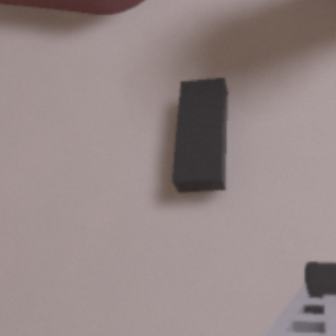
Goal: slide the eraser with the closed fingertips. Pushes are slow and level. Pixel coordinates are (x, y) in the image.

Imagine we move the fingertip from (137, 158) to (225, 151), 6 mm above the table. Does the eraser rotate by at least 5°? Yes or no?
Yes
